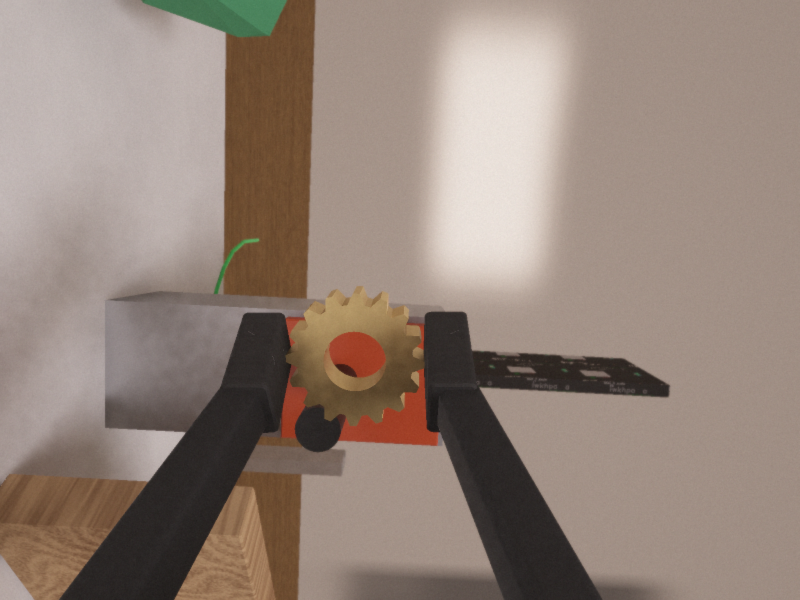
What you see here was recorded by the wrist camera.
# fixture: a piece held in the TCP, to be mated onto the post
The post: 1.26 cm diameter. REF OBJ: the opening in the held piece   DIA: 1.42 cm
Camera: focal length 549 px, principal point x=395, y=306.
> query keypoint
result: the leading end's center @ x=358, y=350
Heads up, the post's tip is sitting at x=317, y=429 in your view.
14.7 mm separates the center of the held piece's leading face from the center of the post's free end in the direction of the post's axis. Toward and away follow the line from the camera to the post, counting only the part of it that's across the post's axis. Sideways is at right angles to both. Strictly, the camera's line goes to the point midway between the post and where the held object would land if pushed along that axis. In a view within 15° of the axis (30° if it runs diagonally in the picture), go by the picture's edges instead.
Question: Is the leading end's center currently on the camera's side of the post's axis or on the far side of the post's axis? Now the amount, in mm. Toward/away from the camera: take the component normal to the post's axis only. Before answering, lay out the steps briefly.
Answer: Leading end at x=358, y=350, post at x=317, y=429
Gap along the axis ≈ 14.7 mm
Pushed straight on, it lands at x=362, y=340
Its miss has a component of 100.3 px towards the camera
Scale that way ≈ 3.62 px/mm
Offset = 100.3 / 3.62 = 27.7 mm
=> 27.7 mm to the camera's side

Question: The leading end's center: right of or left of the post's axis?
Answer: right

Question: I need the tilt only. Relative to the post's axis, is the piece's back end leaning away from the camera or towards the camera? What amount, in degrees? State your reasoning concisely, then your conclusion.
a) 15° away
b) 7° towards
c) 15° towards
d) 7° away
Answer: Leading end at x=358, y=350
10 mm back along its center line: x=354, y=363
If it were straight, that would be at x=354, y=358
The difference has a component of 5.6 px away from the camera
At about 4.41 px/mm, that's 5.6 / 4.41 = 1.3 mm
Its back end leans asin(1.3 / 10) = 7° that way, so its leading end points towards the camera
=> d

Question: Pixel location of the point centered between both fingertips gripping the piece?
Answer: x=356, y=335

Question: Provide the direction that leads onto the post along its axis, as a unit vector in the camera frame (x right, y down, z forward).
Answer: [0.01, -0.10, 0.99]

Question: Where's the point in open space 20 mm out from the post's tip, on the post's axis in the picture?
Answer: x=304, y=457

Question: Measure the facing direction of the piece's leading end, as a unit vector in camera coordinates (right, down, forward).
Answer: [0.03, -0.23, 0.97]

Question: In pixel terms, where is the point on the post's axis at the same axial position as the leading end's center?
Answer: x=308, y=449
